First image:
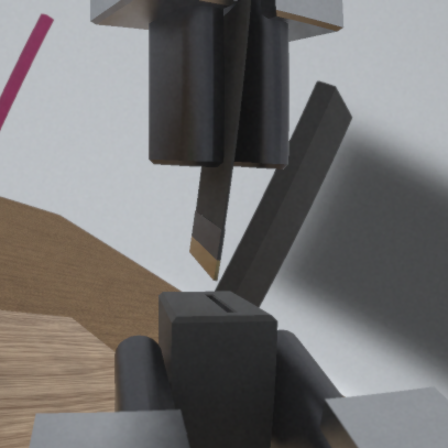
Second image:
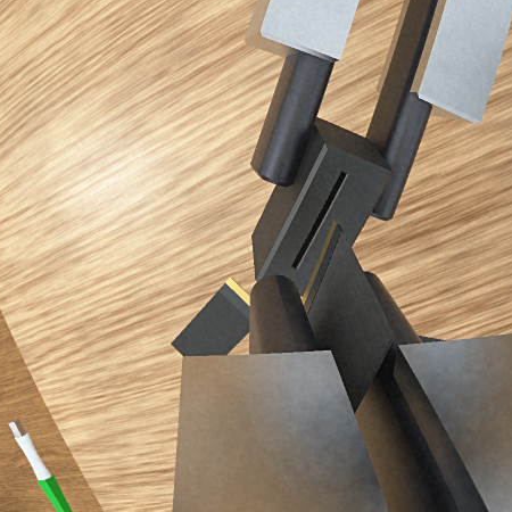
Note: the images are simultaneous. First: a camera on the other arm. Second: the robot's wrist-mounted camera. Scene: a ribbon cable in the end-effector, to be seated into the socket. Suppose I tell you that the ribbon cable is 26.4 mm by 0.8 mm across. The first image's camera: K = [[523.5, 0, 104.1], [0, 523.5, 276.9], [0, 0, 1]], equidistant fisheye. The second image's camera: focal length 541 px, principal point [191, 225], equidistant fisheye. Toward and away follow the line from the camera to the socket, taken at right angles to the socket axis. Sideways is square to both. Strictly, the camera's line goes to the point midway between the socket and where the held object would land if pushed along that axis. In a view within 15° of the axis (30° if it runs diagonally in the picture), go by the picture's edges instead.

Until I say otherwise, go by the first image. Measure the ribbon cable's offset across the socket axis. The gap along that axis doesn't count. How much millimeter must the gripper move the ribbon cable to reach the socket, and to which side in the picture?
3.7 mm to the right
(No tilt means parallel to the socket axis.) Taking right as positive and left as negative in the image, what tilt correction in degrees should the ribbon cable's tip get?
9°
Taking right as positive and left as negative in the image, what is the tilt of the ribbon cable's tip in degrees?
-9°
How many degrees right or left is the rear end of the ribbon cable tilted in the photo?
9° right.
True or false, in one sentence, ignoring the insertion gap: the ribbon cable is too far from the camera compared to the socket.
True, it is too far from the camera.
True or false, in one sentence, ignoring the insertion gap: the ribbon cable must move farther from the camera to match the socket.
False, it must not move farther from the camera.
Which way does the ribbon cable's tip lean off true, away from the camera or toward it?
Away
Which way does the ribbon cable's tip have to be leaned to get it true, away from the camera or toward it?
Toward
